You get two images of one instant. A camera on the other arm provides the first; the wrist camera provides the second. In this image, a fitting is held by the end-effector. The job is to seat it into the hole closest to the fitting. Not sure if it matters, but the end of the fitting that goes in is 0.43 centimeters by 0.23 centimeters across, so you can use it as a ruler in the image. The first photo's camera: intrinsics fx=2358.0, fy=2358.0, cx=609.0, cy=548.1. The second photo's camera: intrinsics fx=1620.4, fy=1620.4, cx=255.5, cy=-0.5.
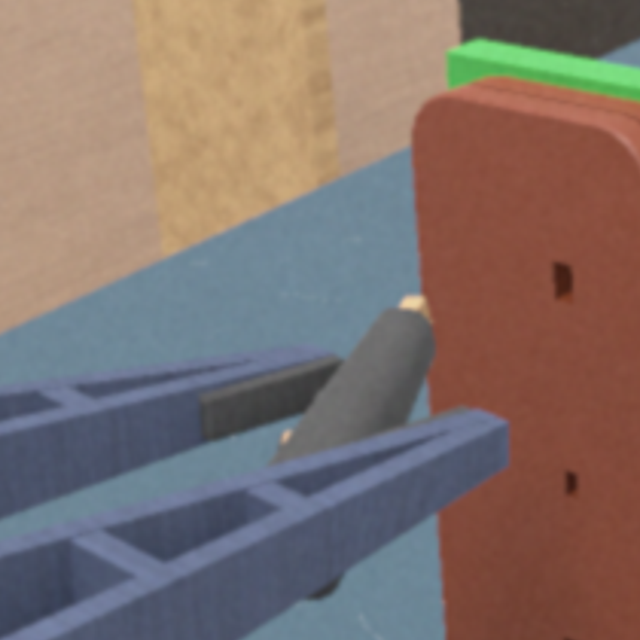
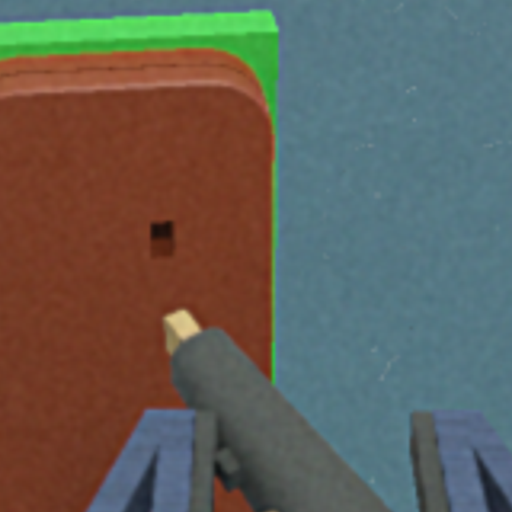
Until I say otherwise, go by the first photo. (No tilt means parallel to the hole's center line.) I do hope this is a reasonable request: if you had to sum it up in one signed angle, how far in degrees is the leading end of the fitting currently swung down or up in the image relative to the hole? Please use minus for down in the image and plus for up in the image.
+20.4°
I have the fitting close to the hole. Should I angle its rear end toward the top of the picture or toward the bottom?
Top
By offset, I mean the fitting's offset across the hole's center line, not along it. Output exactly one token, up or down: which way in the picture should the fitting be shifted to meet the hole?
down
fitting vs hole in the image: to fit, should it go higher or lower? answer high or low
low
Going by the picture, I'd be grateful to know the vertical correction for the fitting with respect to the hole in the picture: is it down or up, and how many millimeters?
Down, 3.7 mm
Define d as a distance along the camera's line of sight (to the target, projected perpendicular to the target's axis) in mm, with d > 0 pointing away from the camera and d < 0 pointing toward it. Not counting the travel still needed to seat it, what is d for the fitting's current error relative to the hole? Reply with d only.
-1.5
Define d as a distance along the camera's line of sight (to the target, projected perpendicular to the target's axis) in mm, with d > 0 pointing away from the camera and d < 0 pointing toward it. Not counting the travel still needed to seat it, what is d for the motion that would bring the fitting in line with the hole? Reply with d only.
1.5
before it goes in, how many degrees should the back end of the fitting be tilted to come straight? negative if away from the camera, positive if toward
-16.5°
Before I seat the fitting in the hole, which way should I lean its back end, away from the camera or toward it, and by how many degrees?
Away from the camera, by 16.5 degrees.
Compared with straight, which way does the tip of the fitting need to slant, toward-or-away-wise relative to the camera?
Toward the camera
